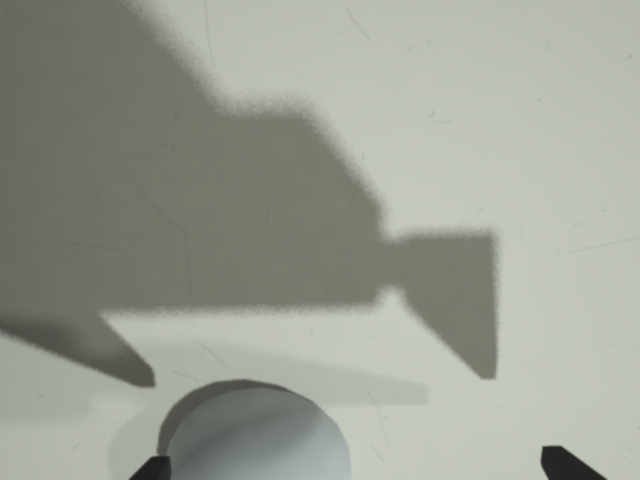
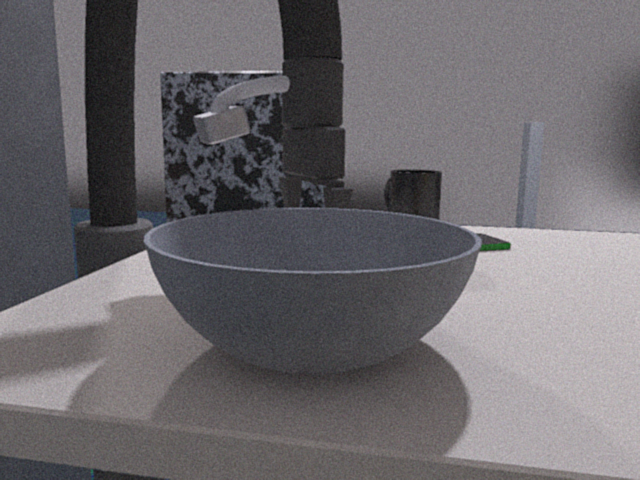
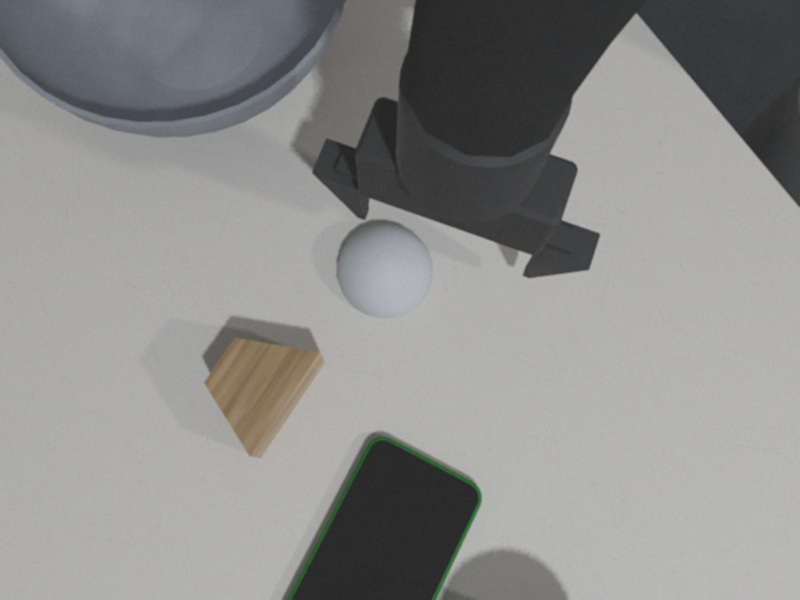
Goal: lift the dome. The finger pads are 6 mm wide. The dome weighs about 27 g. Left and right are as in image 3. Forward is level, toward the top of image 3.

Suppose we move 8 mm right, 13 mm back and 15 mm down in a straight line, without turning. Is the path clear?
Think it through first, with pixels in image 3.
Path of the gripper's tip: (444, 243) to (457, 272)
Height above the table: 22 mm to 7 mm
After 7 mm, a finger hits the dome at (370, 229).
Answer: No
